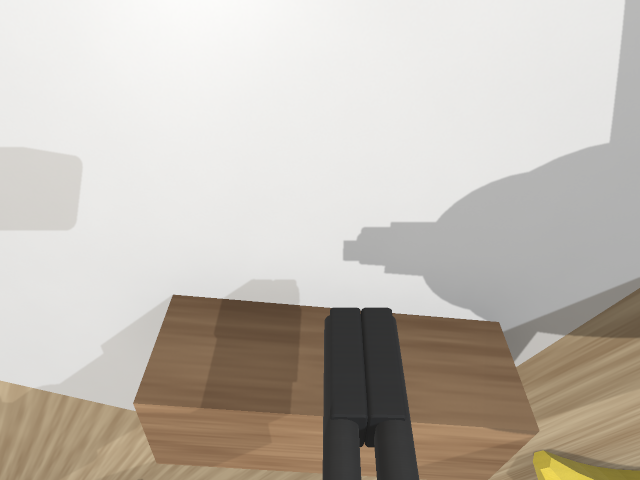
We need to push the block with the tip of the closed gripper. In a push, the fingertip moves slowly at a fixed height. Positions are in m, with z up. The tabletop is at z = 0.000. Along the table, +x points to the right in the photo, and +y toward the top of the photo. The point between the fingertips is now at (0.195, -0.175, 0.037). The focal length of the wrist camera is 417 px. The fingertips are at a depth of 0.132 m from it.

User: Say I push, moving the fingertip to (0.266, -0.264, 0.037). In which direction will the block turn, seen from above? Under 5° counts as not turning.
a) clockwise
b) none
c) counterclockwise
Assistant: a

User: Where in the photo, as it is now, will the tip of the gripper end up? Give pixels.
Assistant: (503, 446)

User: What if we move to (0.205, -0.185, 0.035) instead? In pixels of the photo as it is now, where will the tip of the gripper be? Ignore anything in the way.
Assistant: (385, 338)

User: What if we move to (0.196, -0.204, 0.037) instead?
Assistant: (356, 373)

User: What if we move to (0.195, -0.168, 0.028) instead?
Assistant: (358, 288)
